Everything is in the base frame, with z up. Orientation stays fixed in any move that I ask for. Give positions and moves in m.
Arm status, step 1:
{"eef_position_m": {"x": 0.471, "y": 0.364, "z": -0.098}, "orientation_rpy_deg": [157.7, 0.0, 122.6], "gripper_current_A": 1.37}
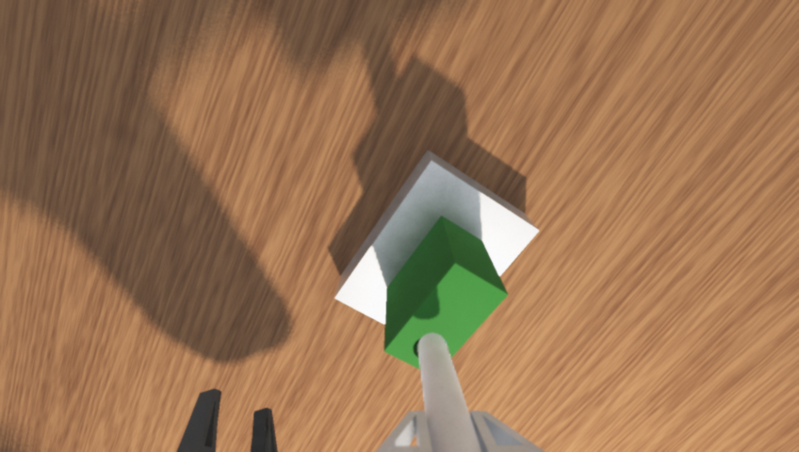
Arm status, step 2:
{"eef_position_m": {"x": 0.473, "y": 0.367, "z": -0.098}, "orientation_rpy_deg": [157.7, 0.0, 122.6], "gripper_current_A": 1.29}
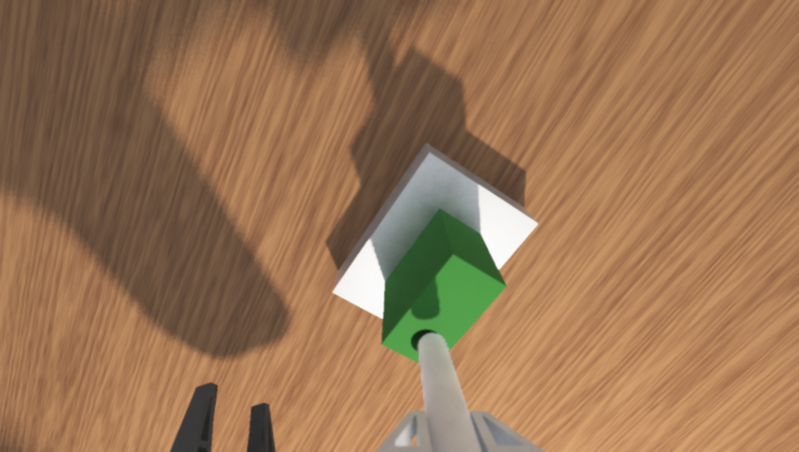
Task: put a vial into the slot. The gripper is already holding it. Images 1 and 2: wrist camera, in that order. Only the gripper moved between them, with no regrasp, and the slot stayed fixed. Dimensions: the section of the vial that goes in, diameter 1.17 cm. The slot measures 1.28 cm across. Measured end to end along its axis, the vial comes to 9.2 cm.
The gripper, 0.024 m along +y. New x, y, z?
{"x": 0.473, "y": 0.391, "z": -0.098}
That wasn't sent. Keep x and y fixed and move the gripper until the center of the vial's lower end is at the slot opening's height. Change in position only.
{"x": 0.000, "y": 0.000, "z": -0.009}
